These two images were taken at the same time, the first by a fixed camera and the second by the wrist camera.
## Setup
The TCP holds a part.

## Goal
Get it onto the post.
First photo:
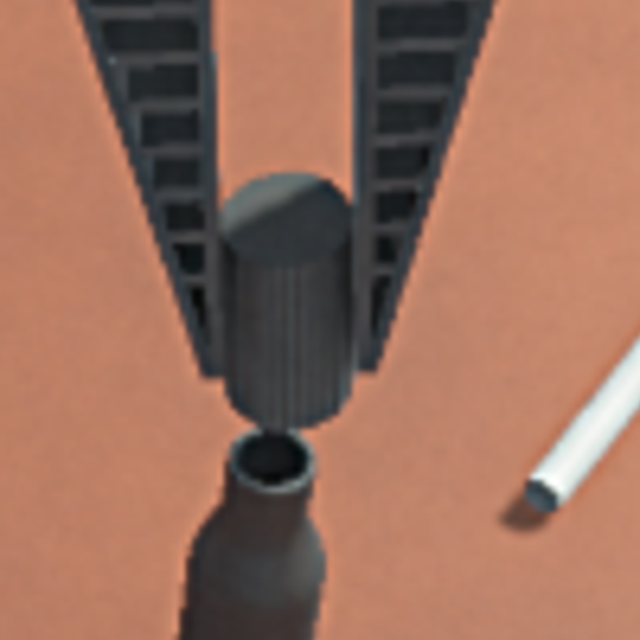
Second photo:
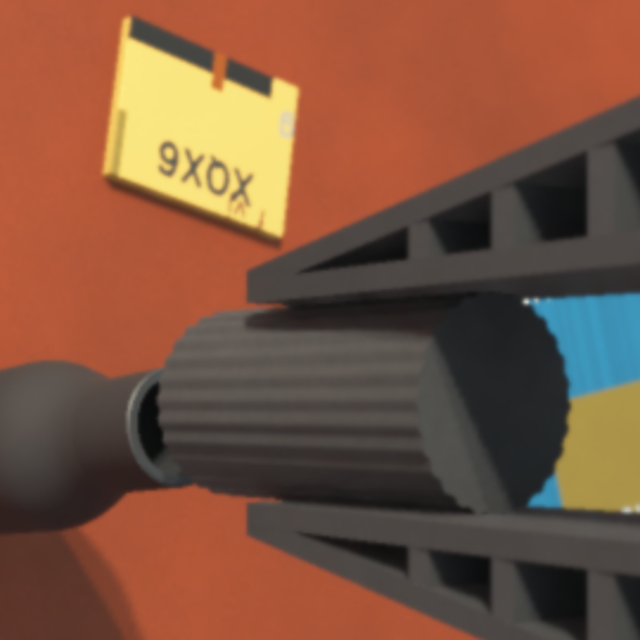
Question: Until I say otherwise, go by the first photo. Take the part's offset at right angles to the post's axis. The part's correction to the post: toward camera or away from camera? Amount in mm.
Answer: Toward camera, 3 mm.
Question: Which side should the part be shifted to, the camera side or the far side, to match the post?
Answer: The camera side, 3 mm.
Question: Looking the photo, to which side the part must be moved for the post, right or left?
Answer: Left
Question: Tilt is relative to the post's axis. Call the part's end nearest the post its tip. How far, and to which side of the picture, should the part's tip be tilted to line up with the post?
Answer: 6° to the left
